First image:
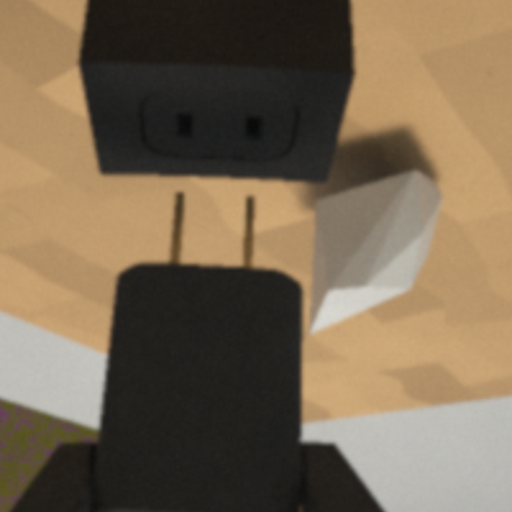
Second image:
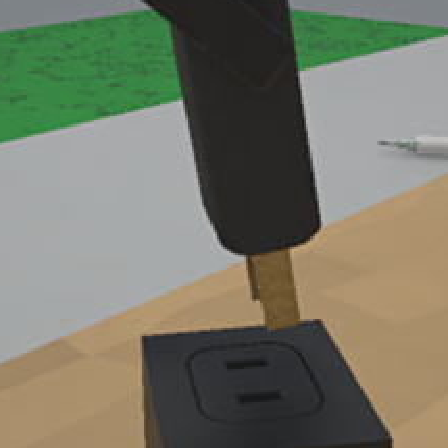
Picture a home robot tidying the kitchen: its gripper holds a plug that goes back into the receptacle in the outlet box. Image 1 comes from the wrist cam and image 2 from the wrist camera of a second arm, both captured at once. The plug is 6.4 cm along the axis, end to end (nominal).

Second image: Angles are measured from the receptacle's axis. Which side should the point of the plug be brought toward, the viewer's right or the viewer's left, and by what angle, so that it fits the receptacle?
The viewer's left, 8.6°
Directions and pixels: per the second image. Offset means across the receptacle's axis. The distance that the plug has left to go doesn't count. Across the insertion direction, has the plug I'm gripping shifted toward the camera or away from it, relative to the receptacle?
It has shifted away from the camera.
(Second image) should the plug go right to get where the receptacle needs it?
no
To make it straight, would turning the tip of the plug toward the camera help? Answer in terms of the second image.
Yes
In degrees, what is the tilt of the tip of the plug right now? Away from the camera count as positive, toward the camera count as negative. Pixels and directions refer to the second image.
+2.9°
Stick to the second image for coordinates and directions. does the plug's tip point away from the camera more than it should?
yes
